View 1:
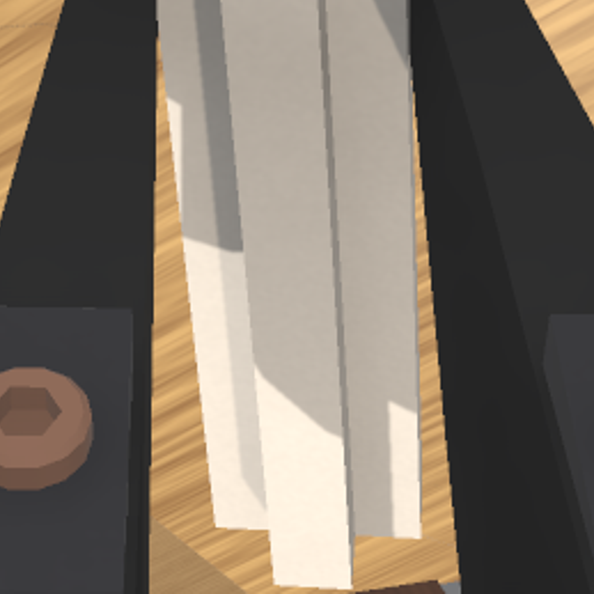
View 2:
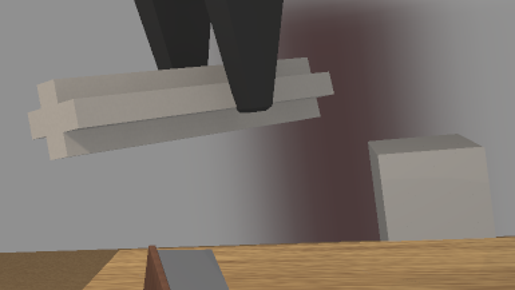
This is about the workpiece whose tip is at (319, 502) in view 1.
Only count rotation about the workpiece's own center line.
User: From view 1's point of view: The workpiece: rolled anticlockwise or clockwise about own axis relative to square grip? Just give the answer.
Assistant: clockwise
